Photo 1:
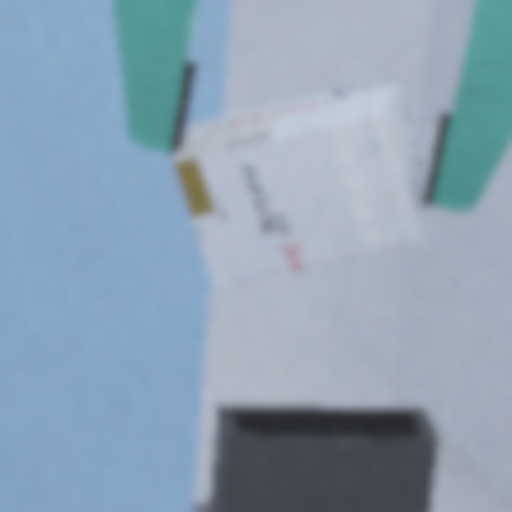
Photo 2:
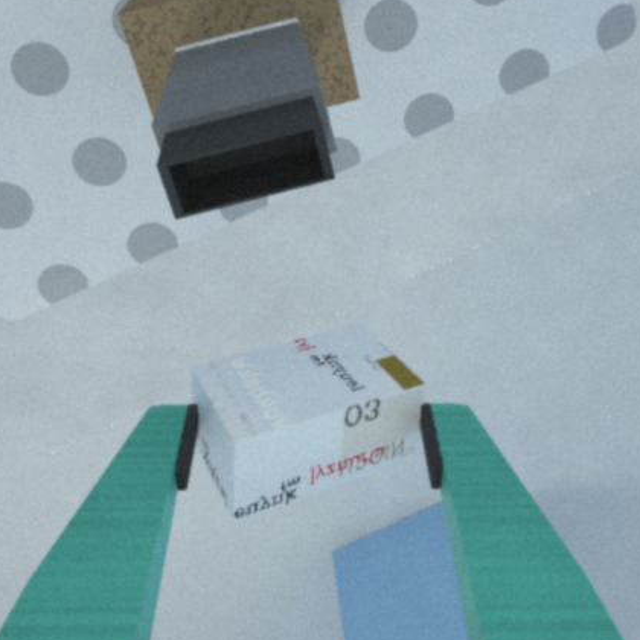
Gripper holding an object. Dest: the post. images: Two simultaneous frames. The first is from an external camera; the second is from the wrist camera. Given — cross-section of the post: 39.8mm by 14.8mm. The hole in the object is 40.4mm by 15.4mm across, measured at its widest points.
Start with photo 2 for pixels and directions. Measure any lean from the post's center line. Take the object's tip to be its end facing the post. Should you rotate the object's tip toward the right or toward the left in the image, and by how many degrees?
Toward the right, 21.1°
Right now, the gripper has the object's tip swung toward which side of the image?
Left
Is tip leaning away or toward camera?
away
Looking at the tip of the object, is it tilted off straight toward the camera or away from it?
Away
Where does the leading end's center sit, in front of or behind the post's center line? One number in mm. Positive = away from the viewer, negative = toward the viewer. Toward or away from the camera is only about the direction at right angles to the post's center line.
45.5
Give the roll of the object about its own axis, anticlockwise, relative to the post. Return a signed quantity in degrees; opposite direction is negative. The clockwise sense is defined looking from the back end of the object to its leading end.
-16.6
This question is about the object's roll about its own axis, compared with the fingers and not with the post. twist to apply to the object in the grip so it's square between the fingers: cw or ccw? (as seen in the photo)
ccw
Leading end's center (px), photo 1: [324, 245]
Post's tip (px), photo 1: [327, 422]
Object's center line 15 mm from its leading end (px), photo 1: [303, 176]
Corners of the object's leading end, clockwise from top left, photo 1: [229, 248], [435, 202], [425, 241], [213, 288]
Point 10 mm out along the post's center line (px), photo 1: [331, 372]
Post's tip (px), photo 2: [247, 172]
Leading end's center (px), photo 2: [280, 377]
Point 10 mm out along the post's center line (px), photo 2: [248, 190]
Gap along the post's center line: 18.1 mm
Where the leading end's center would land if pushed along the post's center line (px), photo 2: [276, 330]
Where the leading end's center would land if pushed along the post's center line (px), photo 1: [317, 330]
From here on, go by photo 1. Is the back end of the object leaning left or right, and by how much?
Left, 21.2°
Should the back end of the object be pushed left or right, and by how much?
Right, 21.2°
